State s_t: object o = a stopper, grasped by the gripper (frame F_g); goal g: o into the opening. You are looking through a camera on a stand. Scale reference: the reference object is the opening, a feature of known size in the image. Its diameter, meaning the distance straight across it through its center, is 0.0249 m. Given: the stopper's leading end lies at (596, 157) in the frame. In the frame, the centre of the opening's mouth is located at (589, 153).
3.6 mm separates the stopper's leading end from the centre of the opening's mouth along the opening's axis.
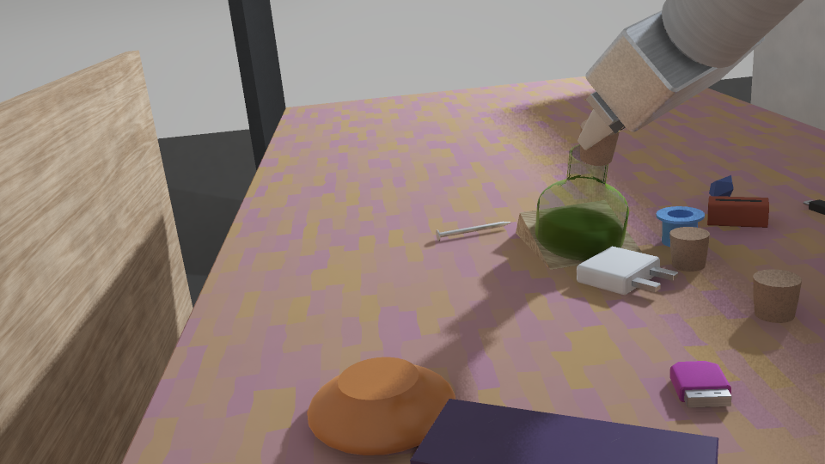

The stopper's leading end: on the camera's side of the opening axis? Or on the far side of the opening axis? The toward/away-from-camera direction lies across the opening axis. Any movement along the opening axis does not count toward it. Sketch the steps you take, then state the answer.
Leading end at (596, 157), opening at (589, 153)
Gap along the axis ≈ 3.6 mm
Pushed straight in, it lands at (595, 162)
Its miss has a component of 8.1 px towards the camera
Scale that way ≈ 0.76 px/mm
Offset = 8.1 / 0.76 = 10.7 mm
=> Camera's side
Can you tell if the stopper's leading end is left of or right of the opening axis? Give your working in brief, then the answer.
Leading end at (596, 157), opening at (589, 153)
Gap along the axis ≈ 3.6 mm
Pushed straight in, it lands at (595, 162)
Its miss has a component of 7.2 px right
Scale that way ≈ 1.48 px/mm
Offset = 7.2 / 1.48 = 4.9 mm
=> Right
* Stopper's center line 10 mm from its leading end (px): (597, 145)
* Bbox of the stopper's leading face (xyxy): [580, 150, 612, 165]
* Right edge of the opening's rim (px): (607, 155)
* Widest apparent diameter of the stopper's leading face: 32 px
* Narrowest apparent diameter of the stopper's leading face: 15 px
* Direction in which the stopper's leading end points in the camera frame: [0.02, 0.82, 0.58]
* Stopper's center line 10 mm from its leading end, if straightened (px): (597, 145)
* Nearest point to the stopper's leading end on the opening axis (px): (590, 149)
